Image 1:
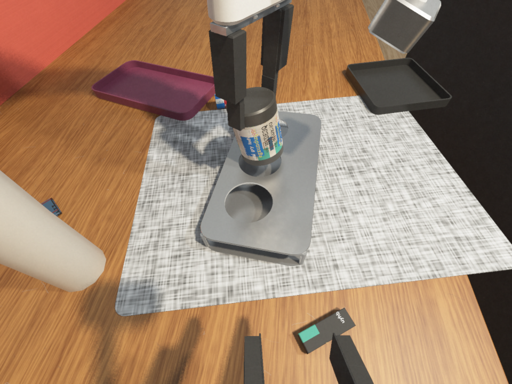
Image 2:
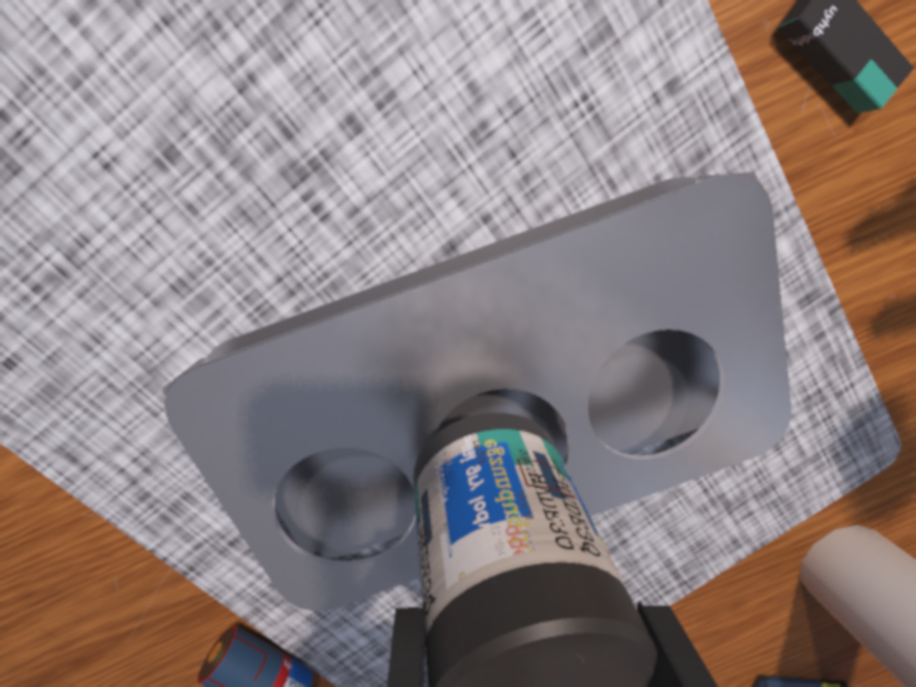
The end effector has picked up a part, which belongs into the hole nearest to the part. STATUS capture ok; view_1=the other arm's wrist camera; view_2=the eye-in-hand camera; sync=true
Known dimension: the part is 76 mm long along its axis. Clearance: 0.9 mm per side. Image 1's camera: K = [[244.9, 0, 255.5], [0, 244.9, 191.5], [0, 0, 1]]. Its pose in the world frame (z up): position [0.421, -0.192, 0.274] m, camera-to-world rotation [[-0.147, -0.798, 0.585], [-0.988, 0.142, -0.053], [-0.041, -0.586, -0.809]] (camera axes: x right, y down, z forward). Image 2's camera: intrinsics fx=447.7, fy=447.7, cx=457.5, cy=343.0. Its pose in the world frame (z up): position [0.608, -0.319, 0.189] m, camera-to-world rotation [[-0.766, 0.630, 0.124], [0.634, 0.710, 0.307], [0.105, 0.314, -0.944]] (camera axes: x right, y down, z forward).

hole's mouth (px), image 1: [259, 160]
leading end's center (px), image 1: [262, 151]
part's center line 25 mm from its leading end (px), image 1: [259, 136]
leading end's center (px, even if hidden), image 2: [485, 468]
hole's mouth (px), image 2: [500, 453]
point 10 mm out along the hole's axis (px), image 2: [506, 467]
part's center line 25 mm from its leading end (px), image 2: [500, 521]
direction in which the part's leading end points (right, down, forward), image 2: [-0.14, -0.47, 0.87]
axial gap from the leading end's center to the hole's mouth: 9.2 mm
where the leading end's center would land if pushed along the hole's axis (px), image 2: [481, 455]
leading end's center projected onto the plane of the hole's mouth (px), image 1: [262, 156]
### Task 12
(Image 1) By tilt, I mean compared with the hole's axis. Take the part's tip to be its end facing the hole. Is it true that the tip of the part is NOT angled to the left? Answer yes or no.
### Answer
yes
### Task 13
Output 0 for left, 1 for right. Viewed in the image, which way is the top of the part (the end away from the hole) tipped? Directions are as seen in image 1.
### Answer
0
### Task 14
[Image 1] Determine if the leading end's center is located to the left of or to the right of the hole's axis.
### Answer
right
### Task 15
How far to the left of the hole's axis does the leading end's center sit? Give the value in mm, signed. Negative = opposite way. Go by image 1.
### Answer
-4.1
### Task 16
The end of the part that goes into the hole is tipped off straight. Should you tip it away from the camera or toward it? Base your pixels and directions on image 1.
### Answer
away
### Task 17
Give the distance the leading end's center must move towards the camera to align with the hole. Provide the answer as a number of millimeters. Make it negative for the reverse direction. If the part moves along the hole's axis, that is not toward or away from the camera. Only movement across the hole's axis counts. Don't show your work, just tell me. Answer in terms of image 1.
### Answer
6.7
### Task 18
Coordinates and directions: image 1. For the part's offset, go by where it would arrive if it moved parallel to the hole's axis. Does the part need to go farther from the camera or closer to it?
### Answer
Closer to the camera, by 6.7 mm.
